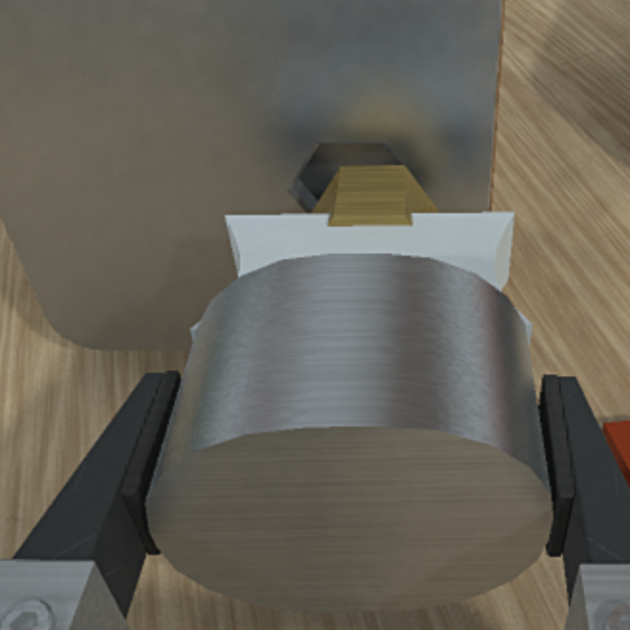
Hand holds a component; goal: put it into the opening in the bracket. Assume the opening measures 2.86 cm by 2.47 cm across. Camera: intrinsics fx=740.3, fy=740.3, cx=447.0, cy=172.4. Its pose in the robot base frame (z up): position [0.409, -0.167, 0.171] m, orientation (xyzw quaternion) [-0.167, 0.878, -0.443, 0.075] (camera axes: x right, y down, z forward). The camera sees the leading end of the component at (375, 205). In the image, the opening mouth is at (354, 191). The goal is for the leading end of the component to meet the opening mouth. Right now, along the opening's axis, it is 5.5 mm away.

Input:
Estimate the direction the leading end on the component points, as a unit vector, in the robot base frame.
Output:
[0.39, -0.92, 0.03]

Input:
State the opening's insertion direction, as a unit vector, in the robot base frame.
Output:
[0.37, -0.93, 0.00]

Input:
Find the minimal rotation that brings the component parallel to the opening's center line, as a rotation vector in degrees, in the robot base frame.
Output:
[1, 1, -1]

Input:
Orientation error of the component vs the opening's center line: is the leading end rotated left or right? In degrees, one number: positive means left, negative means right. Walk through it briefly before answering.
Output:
Leading end at (375, 205)
50 mm back along its center line: (363, 397)
If it were straight, that would be at (356, 392)
The difference has a component of 7.6 px right
At about 5.9 px/mm, that's 7.6 / 5.9 = 1.3 mm
Its tail end leans asin(1.3 / 50) = 1° that way, so its leading end points left
Answer: 1

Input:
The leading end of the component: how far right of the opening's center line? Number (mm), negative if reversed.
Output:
5.2

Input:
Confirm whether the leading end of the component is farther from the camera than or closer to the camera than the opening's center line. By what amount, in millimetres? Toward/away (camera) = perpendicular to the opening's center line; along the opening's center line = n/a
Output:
1.0 mm closer

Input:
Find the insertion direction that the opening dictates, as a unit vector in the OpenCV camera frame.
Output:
[-0.01, -0.60, 0.80]

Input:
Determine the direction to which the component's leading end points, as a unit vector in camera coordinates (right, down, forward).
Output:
[-0.03, -0.62, 0.79]

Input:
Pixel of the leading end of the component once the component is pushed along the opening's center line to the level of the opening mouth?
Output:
(377, 190)

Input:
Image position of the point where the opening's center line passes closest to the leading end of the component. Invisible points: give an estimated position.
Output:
(352, 206)
